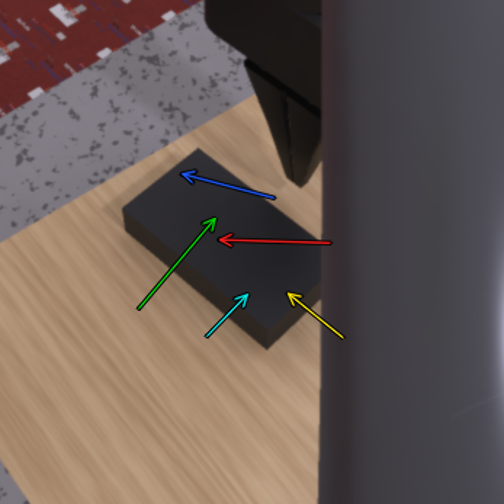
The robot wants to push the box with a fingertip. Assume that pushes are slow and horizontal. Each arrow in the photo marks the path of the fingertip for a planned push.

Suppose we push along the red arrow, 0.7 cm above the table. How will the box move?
It slides along with almost no turn.
